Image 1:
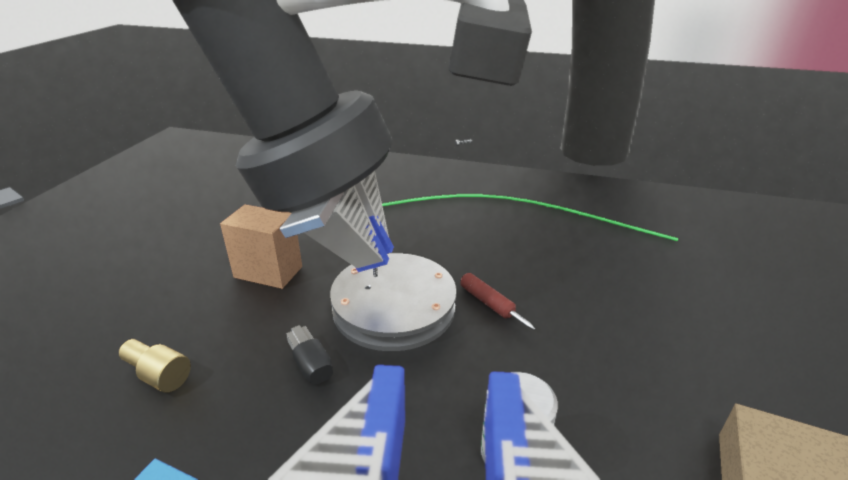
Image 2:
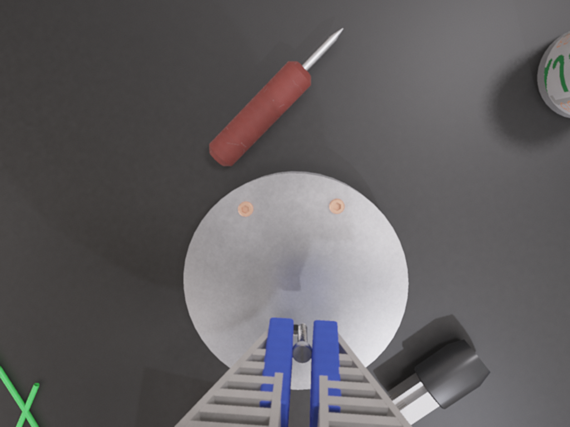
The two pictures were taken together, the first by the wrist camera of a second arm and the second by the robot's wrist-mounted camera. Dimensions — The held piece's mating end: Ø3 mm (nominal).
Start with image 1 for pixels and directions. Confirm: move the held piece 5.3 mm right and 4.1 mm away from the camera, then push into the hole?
No. That move goes the wrong way. Shift the held piece 5.3 mm left and 4.1 mm away from the camera. Then guide it straight in.

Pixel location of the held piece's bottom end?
[375, 276]

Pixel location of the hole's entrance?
[367, 287]

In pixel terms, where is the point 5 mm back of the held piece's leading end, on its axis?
[375, 269]

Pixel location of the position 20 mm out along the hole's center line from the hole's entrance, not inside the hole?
[366, 261]

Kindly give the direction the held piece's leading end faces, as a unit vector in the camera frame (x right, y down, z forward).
[0.00, 0.83, 0.56]

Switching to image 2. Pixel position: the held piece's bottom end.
[302, 327]

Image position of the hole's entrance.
[295, 329]

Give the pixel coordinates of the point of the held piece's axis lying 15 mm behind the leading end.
[302, 349]

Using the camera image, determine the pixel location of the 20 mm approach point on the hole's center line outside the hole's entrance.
[293, 357]

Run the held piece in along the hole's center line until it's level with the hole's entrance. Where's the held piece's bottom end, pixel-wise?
[303, 313]

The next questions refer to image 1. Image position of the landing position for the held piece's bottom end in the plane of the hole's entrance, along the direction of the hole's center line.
[376, 291]
